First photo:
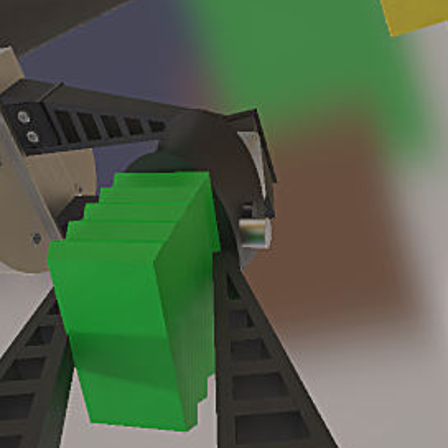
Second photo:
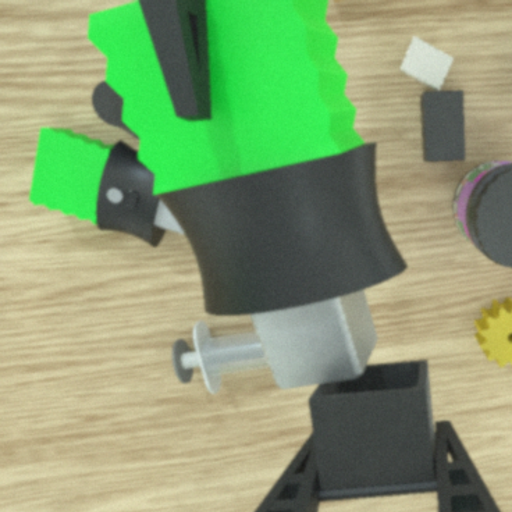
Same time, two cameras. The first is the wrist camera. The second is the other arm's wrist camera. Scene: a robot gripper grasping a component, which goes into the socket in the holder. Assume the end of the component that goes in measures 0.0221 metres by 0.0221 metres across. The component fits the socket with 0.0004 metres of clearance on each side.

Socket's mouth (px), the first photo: (223, 192)
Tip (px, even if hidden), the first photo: (227, 164)
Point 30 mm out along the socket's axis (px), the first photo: (220, 251)
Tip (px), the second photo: (330, 363)
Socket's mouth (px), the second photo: (373, 377)
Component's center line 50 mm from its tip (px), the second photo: (265, 166)
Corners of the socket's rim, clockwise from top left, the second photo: (336, 368), (420, 361), (417, 387), (318, 395)
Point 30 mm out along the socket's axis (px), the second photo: (360, 257)
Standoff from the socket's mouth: 3.3 mm
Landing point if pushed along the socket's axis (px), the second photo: (332, 375)
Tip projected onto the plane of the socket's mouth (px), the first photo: (228, 159)

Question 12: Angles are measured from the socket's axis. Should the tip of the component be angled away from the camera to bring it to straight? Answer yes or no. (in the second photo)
no

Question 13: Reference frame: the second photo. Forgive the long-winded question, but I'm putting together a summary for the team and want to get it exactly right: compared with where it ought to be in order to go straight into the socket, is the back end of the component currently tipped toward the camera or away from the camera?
Toward

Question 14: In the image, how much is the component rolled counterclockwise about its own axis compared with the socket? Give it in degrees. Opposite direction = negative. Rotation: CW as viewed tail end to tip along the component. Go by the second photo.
-7

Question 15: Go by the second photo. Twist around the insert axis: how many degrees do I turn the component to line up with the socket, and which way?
7°, counterclockwise

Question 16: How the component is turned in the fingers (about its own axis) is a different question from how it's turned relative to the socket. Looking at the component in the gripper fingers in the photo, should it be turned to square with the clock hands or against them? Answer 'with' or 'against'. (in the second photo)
with

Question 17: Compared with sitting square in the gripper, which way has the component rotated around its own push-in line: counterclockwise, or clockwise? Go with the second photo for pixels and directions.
It has rotated counterclockwise, by 3 degrees.

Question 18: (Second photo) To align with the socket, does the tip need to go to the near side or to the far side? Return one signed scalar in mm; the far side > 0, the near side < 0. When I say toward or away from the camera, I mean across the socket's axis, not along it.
-6.5

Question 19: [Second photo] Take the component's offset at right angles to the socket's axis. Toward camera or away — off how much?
6.5 mm away from the camera.

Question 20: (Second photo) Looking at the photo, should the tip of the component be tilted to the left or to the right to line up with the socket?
To the left.

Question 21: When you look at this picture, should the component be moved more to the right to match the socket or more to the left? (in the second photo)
right

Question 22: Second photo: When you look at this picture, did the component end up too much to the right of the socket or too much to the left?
left

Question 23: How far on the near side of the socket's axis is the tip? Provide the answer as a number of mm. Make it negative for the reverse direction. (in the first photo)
12.1

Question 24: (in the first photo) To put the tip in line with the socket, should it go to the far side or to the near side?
Far side
